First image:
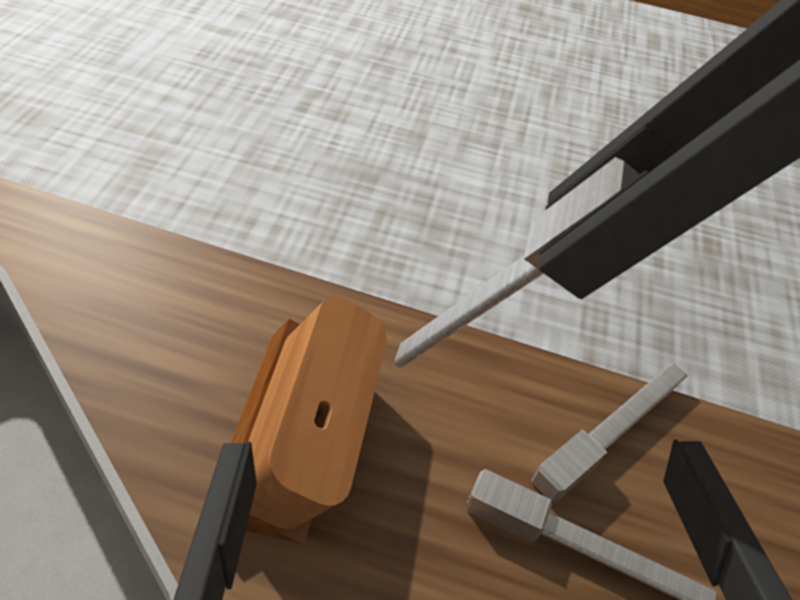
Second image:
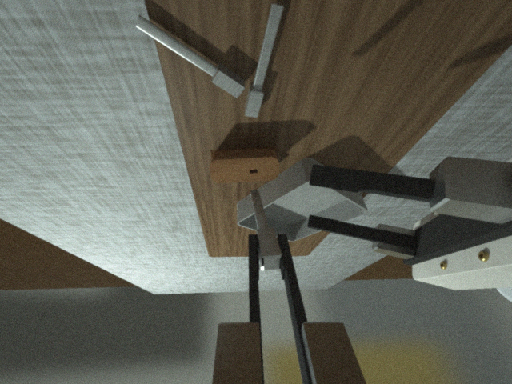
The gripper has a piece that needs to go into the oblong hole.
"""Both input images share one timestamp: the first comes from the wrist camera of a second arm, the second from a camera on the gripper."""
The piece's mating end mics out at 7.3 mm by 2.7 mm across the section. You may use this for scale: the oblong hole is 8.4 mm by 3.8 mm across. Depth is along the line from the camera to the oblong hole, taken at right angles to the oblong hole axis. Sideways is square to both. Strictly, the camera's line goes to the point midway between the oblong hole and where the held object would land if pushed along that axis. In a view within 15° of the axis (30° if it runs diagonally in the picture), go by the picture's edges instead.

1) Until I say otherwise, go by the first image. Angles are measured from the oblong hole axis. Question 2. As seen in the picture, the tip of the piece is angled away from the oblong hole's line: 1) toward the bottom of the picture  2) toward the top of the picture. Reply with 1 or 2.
2

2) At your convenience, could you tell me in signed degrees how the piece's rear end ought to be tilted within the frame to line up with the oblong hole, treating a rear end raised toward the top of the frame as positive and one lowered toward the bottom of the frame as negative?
+2°

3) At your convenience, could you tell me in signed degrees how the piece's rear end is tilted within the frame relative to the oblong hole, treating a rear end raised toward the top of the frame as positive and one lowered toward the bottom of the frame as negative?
-2°

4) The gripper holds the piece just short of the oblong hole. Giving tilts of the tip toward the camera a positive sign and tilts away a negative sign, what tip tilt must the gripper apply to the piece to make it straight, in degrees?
+5°

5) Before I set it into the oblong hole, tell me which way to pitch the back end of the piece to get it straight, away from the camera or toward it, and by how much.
Away from the camera by 5°

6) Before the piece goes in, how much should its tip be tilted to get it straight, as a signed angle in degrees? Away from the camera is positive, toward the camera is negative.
-5°

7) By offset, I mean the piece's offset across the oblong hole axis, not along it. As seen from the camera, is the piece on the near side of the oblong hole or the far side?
far

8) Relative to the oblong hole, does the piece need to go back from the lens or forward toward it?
Forward toward the lens, 0.6 mm.
